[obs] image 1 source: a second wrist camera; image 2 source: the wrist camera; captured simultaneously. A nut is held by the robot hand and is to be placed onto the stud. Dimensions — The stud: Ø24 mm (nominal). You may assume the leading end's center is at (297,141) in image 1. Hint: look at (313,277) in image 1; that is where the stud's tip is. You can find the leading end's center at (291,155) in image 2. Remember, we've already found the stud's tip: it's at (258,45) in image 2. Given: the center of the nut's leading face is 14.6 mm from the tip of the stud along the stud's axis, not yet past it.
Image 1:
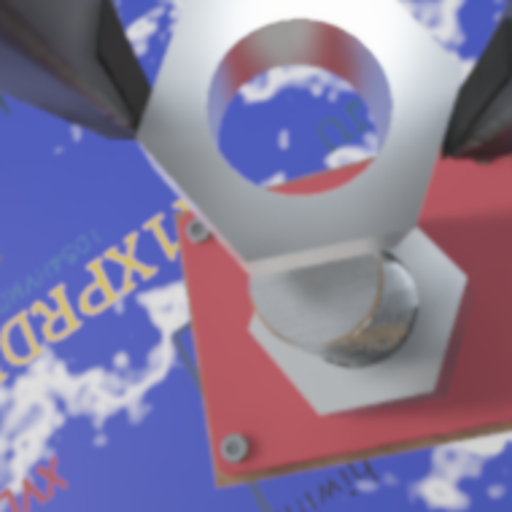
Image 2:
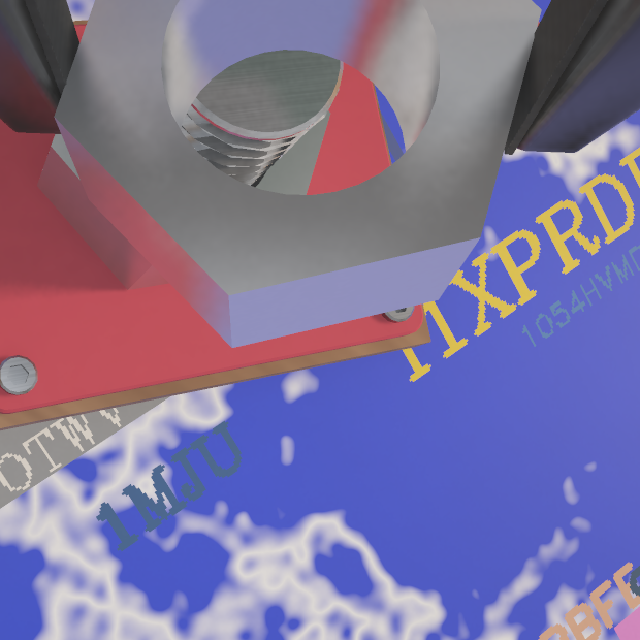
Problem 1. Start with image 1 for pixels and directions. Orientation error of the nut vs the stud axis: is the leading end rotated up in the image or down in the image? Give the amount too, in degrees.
5.3° up

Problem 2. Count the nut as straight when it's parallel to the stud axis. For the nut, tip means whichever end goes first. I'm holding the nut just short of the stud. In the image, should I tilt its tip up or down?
Down

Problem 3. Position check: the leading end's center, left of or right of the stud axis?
Right

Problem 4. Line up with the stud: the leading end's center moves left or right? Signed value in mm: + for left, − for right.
2
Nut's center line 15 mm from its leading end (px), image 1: (298,115)
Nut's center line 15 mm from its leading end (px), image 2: (298,90)

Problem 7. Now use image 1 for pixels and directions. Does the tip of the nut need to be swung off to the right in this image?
Yes.

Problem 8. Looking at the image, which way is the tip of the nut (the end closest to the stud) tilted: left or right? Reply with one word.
left
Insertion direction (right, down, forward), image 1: [0.33, 0.26, 0.91]
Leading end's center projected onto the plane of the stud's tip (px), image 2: (251,193)
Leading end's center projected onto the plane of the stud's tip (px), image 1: (320,168)

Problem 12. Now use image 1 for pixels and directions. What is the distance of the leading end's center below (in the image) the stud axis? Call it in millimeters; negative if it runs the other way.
-19

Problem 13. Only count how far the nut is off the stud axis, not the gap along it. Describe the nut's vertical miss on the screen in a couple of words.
Too far up
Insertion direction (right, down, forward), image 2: [-0.30, 0.09, 0.95]
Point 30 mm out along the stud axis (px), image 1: (255,238)

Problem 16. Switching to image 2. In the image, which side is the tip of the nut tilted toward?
Right

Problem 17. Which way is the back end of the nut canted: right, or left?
It's canted left.
